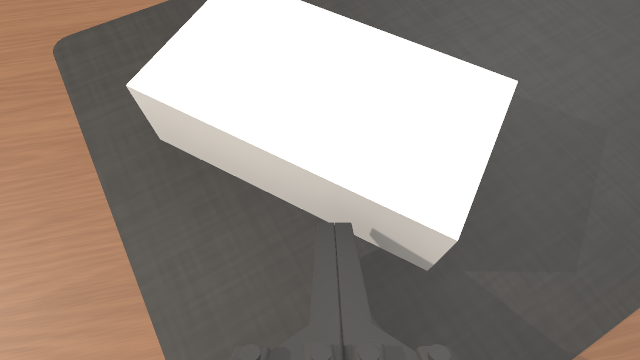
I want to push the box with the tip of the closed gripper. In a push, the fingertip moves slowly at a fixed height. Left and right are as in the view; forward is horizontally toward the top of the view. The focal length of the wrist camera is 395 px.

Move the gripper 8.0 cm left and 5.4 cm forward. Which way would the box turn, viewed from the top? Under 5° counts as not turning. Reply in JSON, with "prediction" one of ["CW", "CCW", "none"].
{"prediction": "none"}
